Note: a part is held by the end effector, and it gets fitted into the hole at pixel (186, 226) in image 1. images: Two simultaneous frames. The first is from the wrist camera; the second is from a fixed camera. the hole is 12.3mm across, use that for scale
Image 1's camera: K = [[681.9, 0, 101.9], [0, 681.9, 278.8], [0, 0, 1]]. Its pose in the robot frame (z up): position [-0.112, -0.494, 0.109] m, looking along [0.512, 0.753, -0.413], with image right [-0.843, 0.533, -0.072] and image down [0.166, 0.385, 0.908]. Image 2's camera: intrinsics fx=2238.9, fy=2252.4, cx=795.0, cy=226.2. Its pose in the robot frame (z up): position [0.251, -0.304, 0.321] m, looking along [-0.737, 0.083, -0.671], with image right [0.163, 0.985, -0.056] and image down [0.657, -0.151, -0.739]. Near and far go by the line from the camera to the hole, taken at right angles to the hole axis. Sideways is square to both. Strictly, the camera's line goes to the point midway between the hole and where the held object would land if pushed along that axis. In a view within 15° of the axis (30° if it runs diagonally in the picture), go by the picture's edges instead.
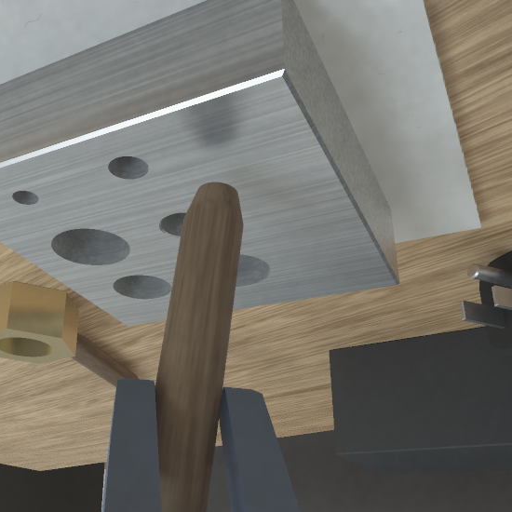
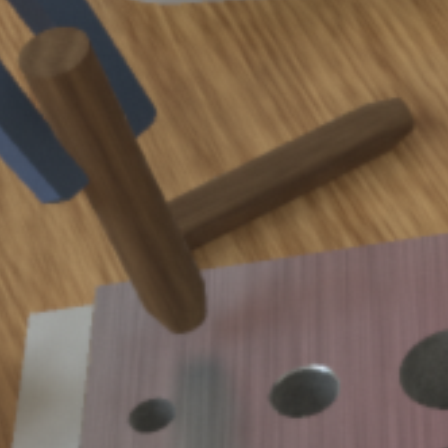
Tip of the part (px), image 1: [217, 193]
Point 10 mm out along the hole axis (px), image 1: [185, 263]
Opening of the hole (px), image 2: [304, 391]
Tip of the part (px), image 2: [185, 316]
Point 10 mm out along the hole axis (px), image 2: [293, 353]
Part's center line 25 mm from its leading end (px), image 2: [141, 228]
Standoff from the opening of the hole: 7 mm
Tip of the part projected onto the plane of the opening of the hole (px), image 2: [194, 343]
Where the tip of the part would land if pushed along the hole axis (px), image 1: [217, 164]

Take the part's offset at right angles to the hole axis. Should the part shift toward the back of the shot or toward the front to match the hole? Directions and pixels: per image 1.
Toward the back

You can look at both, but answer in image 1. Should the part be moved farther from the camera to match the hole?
Yes

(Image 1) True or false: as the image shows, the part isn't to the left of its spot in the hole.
True

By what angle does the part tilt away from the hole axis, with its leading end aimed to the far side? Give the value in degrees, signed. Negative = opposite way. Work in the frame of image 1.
1

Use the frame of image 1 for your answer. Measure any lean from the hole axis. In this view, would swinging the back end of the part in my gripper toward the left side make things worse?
Yes
